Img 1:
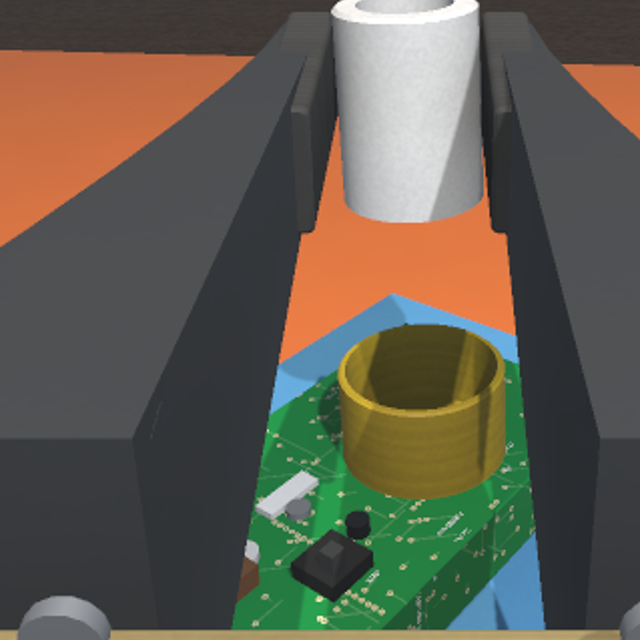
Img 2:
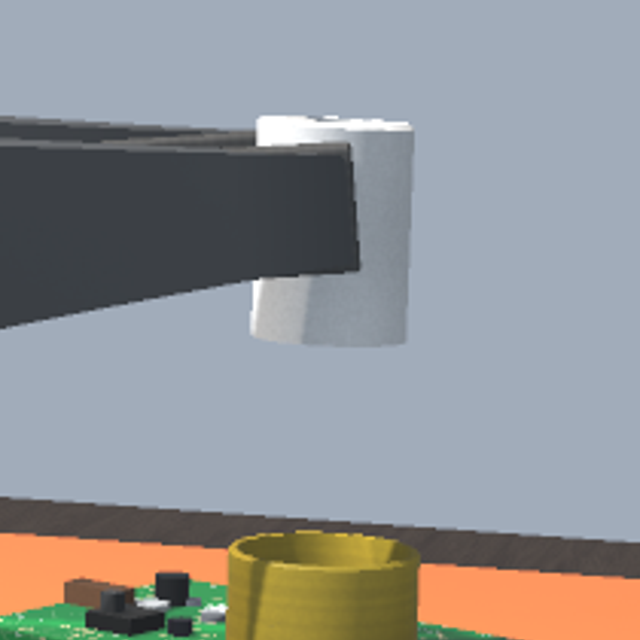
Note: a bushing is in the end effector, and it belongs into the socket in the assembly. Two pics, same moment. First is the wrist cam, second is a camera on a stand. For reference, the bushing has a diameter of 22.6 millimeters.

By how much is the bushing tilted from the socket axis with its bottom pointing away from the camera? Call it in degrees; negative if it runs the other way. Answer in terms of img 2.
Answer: -0.4
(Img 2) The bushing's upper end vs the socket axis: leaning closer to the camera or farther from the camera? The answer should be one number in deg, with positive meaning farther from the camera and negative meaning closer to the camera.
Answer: 0.4
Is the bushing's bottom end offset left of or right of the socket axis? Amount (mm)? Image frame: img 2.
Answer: left, 0.4 mm
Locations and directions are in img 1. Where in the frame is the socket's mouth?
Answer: (421, 365)
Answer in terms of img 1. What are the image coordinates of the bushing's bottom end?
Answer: (414, 194)
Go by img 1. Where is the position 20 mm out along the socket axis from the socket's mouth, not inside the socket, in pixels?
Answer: (416, 258)
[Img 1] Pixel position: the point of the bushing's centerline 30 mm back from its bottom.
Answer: (405, 12)
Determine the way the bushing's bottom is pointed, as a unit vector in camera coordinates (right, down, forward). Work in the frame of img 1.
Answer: [0.04, 0.96, 0.28]
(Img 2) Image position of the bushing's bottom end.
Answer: (329, 337)
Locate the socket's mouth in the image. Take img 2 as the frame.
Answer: (324, 549)
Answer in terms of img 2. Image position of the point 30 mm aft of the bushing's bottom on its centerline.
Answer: (336, 131)
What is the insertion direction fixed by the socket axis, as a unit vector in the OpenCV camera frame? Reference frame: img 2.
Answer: [-0.06, 0.98, 0.20]
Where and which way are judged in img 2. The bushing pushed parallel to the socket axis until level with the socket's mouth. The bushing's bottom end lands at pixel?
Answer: (321, 549)
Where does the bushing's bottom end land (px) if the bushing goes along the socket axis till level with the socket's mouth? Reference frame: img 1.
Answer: (421, 366)
